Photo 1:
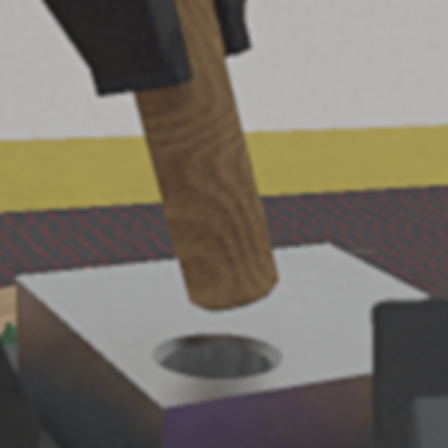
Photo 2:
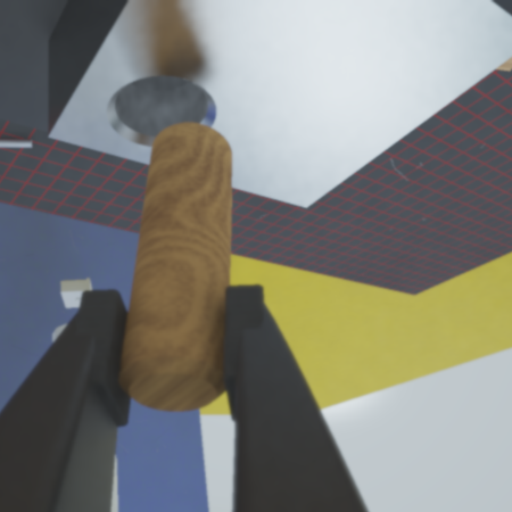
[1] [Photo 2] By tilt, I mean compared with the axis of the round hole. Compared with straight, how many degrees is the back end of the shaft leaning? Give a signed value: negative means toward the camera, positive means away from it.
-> -14°
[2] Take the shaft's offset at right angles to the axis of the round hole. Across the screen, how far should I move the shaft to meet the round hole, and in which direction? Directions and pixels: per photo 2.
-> 6.4 mm to the left
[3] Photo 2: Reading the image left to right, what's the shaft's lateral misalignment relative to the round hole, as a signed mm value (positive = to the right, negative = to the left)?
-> +6.4 mm
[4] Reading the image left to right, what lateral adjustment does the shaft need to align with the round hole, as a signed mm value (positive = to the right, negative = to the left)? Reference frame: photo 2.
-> -6.4 mm
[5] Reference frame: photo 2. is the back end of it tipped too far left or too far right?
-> left
